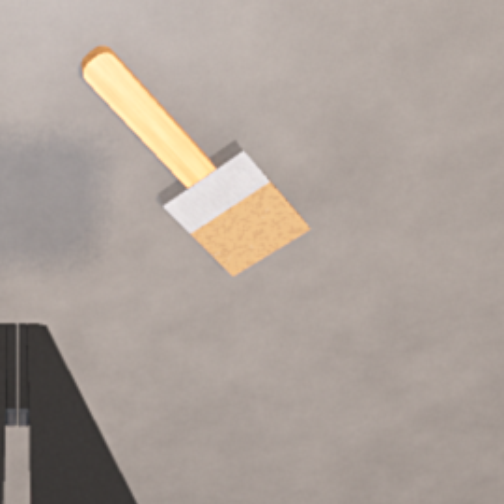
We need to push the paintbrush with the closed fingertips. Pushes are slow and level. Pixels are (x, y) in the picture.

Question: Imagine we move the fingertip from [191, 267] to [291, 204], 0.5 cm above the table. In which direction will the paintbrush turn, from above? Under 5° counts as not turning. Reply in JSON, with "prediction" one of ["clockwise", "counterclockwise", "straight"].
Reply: {"prediction": "counterclockwise"}
